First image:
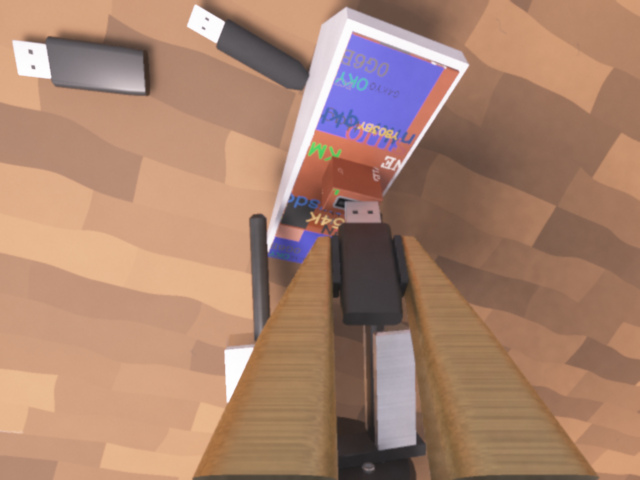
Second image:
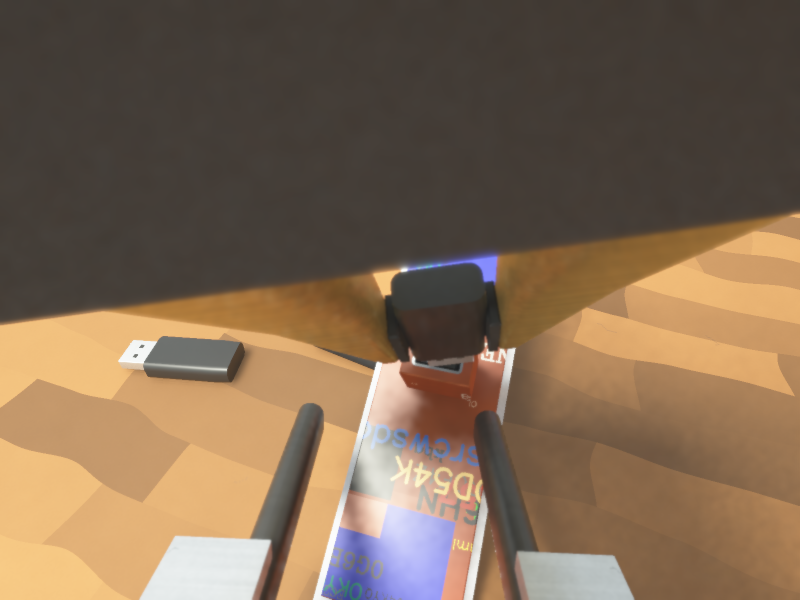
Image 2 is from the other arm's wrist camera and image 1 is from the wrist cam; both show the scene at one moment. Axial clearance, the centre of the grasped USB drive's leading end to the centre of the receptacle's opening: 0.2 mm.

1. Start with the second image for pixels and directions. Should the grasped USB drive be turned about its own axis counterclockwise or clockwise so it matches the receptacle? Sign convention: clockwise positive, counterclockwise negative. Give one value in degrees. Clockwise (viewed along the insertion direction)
+19

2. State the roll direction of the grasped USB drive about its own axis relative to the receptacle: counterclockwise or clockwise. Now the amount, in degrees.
19° counterclockwise
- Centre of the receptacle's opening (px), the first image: (352, 205)
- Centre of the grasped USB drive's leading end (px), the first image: (361, 205)
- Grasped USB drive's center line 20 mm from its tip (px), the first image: (365, 247)
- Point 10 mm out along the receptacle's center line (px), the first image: (353, 225)
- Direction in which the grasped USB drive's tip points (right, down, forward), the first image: [0.00, -0.77, 0.64]
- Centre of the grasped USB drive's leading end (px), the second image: (450, 356)
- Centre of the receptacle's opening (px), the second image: (438, 358)
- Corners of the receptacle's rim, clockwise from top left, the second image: (418, 345), (462, 354), (459, 371), (414, 362)
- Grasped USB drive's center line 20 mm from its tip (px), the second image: (445, 332)
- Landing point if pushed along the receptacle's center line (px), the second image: (450, 356)
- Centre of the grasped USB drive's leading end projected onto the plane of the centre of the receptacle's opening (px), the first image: (361, 204)
